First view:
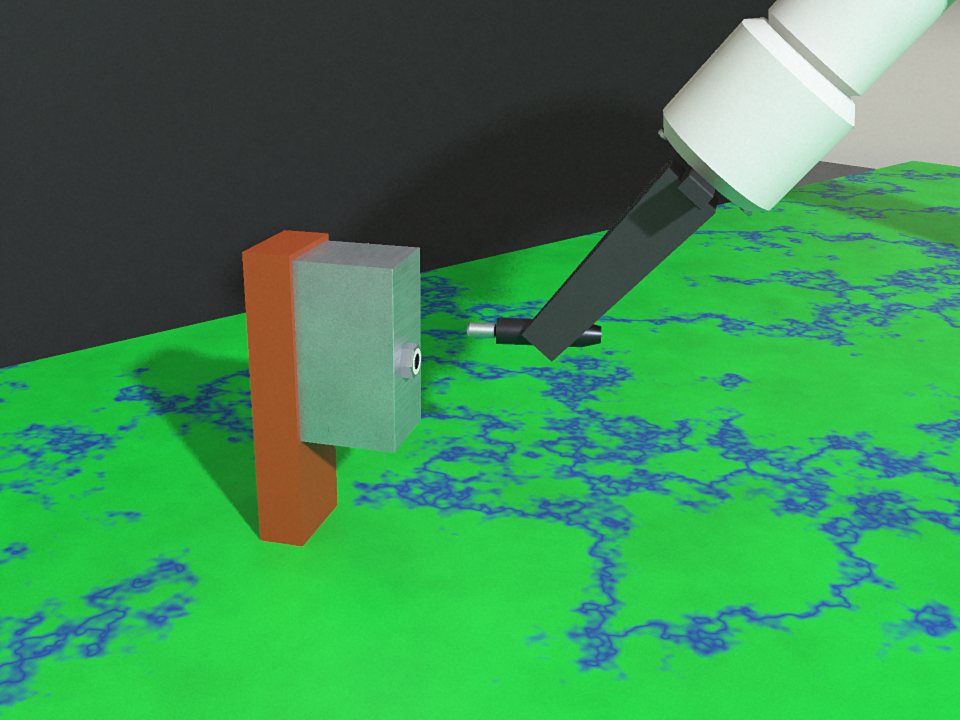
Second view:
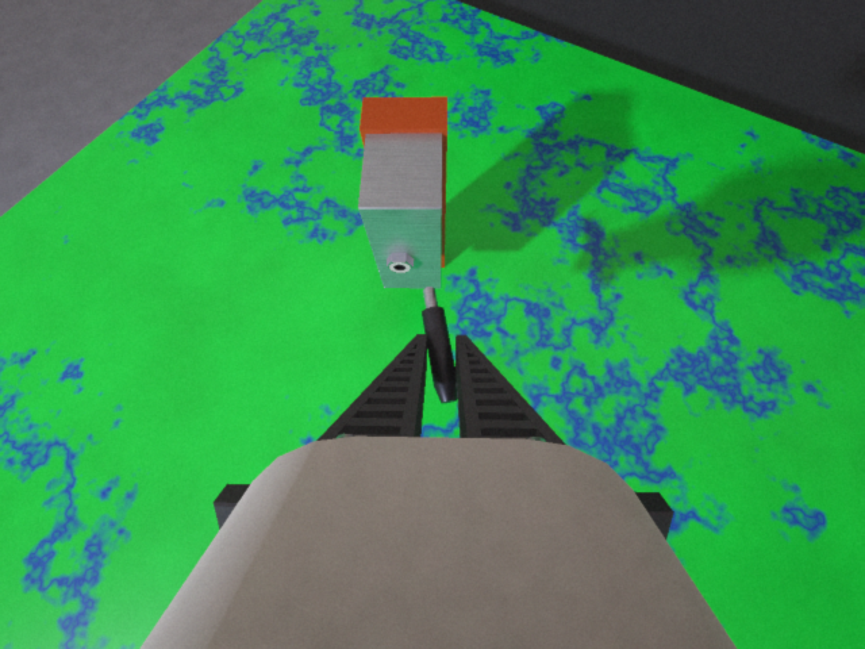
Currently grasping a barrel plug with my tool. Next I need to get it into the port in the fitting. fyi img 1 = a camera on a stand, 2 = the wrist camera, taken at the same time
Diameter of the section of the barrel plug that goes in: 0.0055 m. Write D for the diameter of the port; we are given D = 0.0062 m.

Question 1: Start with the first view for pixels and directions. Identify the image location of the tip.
(467, 329)
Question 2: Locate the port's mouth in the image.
(416, 361)
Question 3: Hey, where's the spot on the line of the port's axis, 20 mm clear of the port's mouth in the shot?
(468, 366)
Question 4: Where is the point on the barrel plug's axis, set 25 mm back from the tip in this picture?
(533, 332)
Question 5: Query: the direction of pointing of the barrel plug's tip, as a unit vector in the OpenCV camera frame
[-1.00, -0.04, 0.06]
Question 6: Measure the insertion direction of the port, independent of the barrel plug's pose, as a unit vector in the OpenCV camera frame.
[-0.97, -0.10, 0.23]
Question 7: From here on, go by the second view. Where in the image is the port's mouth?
(399, 267)
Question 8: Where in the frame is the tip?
(428, 288)
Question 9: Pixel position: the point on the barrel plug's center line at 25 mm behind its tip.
(438, 341)
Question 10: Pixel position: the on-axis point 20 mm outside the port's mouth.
(397, 305)
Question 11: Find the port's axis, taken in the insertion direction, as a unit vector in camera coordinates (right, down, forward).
[0.02, -0.94, 0.34]
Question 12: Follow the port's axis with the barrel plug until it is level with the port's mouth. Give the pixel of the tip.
(429, 257)
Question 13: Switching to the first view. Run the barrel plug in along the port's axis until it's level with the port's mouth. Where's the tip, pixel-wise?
(428, 325)
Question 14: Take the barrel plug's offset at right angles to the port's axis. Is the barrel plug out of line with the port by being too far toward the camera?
No
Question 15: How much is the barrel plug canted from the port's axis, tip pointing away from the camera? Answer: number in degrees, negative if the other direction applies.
-10
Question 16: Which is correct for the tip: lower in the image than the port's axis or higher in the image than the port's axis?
higher
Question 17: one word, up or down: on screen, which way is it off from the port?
up
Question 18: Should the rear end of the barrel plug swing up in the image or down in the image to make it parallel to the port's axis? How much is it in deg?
3° down
